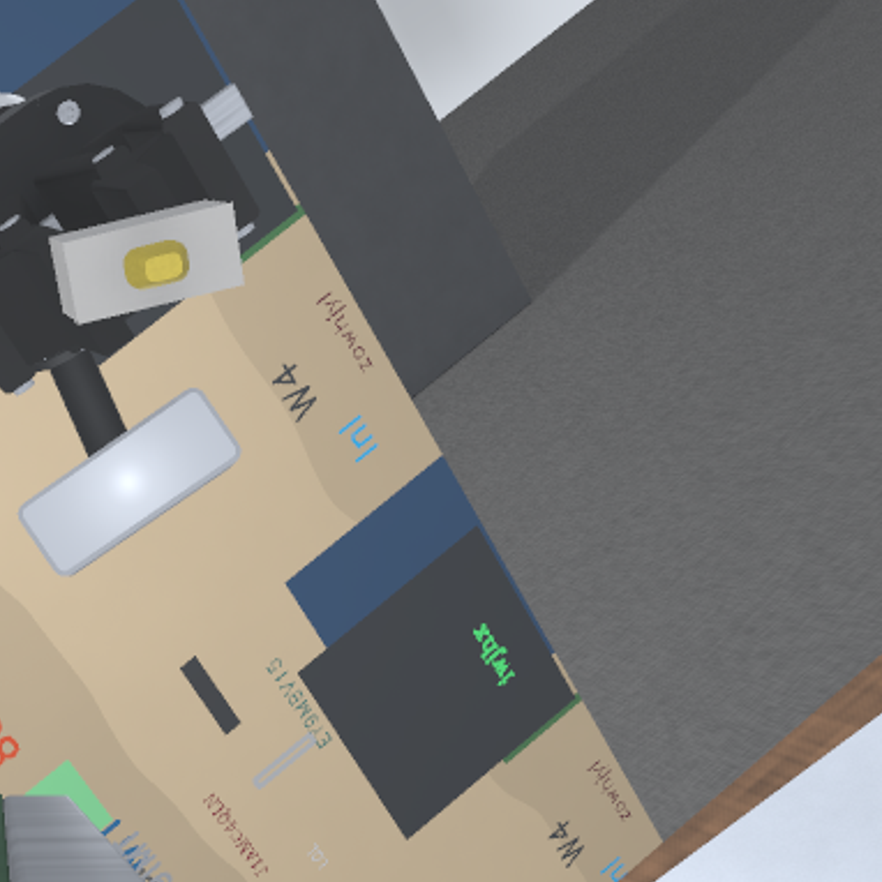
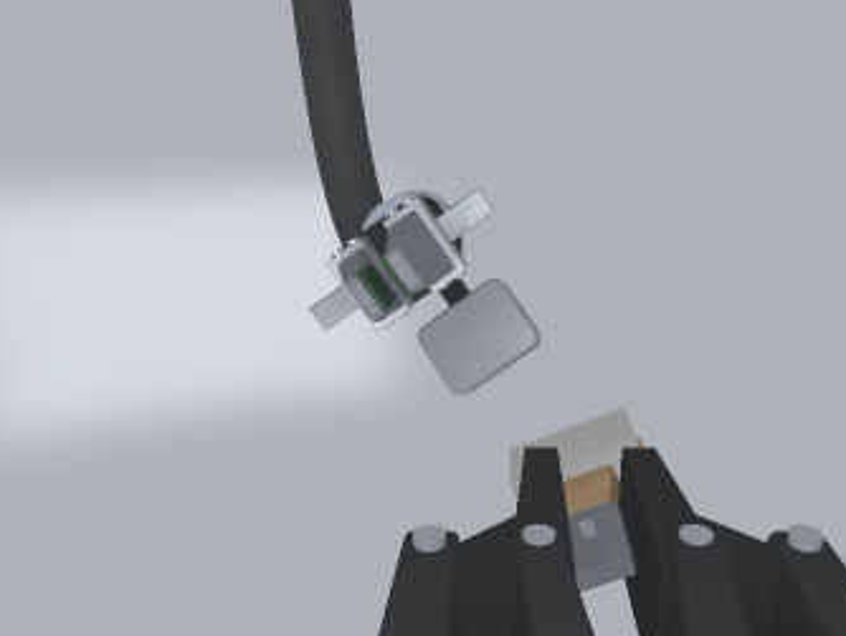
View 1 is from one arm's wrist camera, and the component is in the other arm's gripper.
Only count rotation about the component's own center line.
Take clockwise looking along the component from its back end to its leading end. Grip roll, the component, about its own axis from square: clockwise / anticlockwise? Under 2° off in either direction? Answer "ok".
anticlockwise

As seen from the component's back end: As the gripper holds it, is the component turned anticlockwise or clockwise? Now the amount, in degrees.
22° anticlockwise

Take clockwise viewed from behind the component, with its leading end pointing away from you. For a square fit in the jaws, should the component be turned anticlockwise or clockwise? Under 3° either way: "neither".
clockwise
